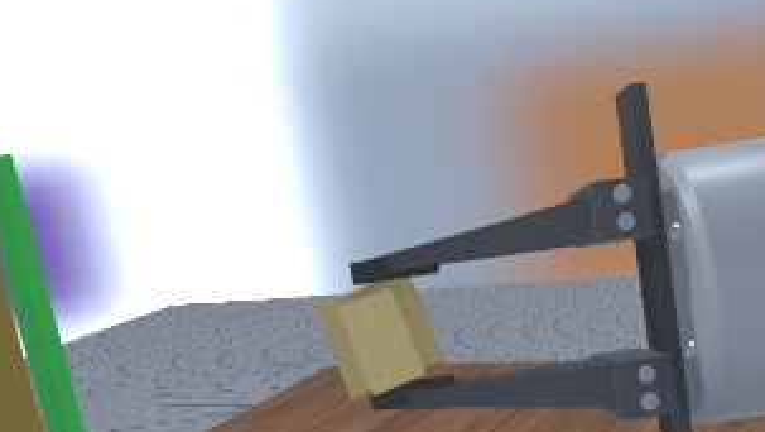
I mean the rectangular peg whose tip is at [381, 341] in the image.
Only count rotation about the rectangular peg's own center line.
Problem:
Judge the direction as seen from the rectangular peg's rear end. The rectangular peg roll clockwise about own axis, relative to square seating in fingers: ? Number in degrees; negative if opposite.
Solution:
+14
